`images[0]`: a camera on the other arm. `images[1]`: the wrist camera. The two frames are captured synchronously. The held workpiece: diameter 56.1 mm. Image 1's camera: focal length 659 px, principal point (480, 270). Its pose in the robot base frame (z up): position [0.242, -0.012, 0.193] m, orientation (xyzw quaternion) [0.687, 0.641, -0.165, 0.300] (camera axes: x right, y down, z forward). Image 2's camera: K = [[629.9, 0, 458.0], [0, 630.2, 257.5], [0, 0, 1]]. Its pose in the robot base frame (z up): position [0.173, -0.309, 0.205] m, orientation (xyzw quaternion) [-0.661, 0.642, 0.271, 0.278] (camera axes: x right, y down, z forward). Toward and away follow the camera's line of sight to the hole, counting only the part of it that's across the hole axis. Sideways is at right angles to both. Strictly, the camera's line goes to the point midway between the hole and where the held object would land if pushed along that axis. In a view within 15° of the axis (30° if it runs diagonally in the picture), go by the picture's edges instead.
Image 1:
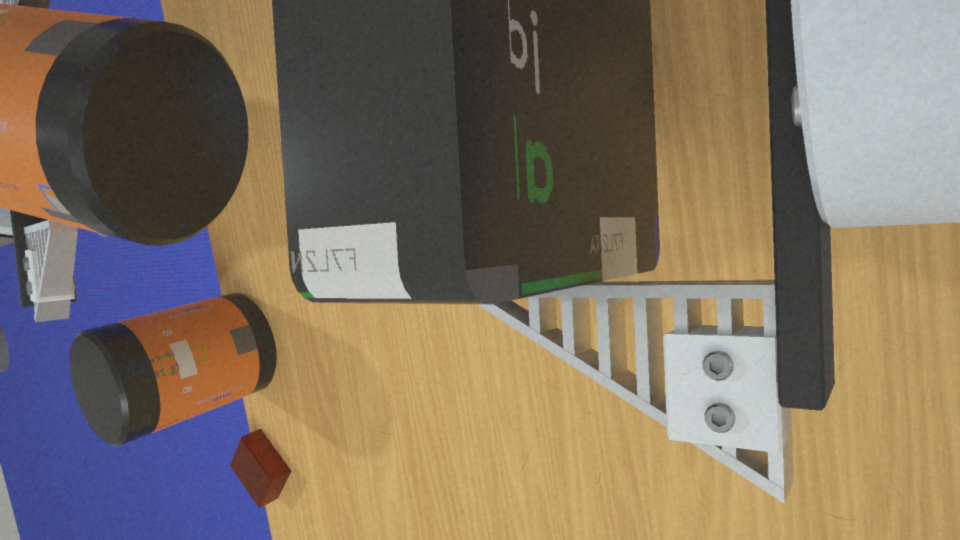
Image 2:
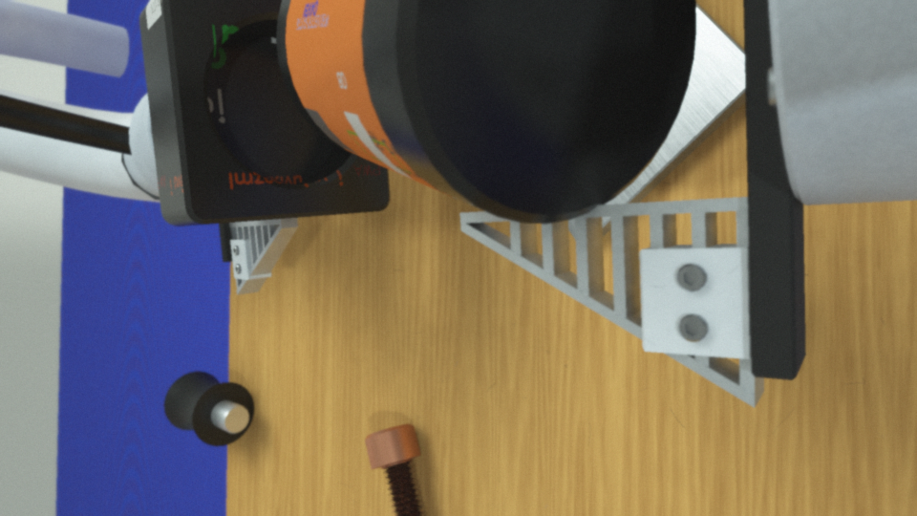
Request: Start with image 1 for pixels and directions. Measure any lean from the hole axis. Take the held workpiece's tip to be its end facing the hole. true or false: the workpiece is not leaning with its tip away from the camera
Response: false
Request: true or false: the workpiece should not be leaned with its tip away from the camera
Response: true
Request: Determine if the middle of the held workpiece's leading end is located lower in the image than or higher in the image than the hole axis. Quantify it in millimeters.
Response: Higher, 2 mm
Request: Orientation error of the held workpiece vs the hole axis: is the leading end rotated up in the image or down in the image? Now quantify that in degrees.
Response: Down, 17 deg
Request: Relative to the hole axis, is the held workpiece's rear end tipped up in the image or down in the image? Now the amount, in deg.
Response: Up, 17 deg
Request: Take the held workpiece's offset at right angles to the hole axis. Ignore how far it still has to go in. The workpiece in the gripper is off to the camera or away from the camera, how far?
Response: To the camera, 7 mm.
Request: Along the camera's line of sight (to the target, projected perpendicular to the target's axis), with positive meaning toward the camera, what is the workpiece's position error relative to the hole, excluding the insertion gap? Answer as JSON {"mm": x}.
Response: {"mm": 7}
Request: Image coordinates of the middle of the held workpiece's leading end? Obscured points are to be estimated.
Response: (177, 139)
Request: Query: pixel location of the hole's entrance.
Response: (429, 94)
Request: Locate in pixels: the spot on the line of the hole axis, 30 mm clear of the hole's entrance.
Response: (324, 115)
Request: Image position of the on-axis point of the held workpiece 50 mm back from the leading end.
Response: (41, 114)
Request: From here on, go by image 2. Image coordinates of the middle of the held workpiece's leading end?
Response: (384, 49)
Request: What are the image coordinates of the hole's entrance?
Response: (293, 102)
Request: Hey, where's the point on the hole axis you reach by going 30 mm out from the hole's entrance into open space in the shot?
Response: (331, 85)
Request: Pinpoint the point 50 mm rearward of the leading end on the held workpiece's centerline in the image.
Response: (476, 48)
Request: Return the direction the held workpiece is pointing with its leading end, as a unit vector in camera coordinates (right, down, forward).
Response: [-0.46, -0.28, 0.85]
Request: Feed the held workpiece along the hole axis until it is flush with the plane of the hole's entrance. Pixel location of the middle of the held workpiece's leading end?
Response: (273, 99)
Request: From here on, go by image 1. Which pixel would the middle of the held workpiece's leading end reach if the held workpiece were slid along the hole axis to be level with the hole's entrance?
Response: (406, 90)
